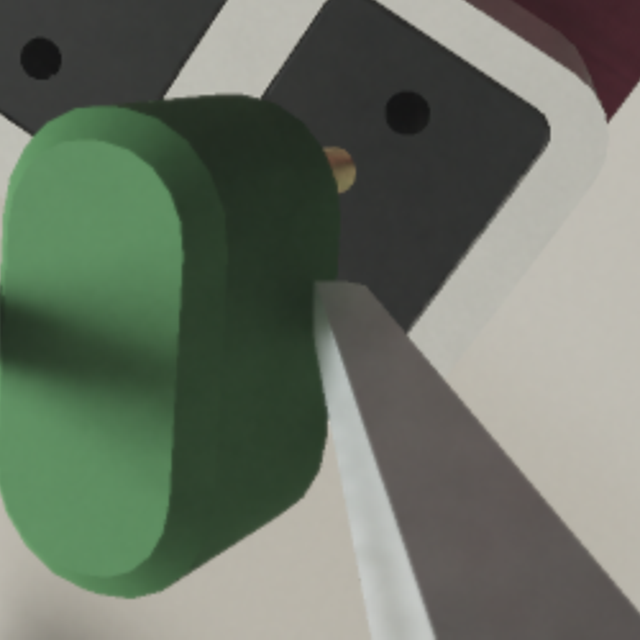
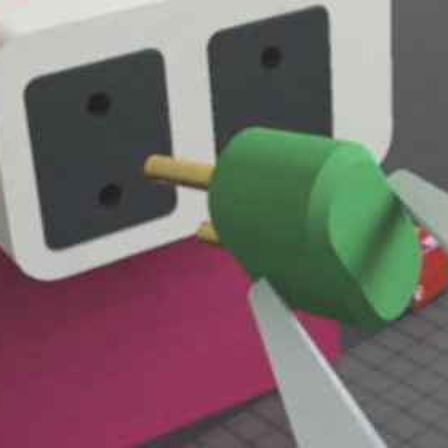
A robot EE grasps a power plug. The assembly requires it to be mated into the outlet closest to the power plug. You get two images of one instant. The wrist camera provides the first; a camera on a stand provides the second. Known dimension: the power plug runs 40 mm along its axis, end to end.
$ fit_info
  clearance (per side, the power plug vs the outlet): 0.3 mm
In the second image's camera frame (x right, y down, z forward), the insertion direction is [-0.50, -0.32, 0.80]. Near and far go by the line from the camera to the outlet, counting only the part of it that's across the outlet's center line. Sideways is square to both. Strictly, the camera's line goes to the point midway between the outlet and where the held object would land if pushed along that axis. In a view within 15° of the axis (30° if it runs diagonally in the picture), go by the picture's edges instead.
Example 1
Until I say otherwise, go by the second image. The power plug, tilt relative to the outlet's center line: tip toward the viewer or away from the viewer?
toward

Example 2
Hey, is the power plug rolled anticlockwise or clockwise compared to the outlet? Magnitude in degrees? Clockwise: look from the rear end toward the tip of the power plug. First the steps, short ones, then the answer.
Across its tip, its midline runs from (172, 210) to (183, 191)
Matched to the outlet, that would run from (170, 205) to (185, 196)
So it's rolled about 32° anticlockwise
So: anticlockwise, 32°

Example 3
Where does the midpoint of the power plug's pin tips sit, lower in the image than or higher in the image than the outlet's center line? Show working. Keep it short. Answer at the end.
Tip at (178, 201), outlet at (104, 151)
Gap along the axis ≈ 29.3 mm
Pushed straight in, it lands at (103, 146)
Its miss has a component of 3.3 px toward the top of the picture
Scale that way ≈ 5.28 px/mm
Offset = 3.3 / 5.28 = 0.6 mm
So: higher

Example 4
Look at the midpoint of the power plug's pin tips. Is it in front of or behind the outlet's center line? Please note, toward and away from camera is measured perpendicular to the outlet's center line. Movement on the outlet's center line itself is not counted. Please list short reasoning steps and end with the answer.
The second image: tip at (178, 201), outlet at (104, 151)
The first image: tip at (330, 270), outlet at (359, 180)
Let g be the gap along the axis, d the offset away from the second image's camera, and s the offset downward in the second image
s ≈ -0.6 mm
In the second image it looks 15.0 mm out along the axis: 0.53 g + 0.85 d = 15.0
In the first image it looks 8.8 mm out along the axis: 0.27 g - 0.88 d - 0.39 s = 8.8
Solving: g = 29.4 mm, d = -0.7 mm
So: in front
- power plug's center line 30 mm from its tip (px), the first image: (159, 331)
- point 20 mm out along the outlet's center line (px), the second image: (153, 187)
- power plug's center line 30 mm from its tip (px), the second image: (323, 230)
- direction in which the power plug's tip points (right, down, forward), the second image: [-0.77, -0.13, 0.63]
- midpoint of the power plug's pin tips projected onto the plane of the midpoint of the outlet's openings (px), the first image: (355, 188)
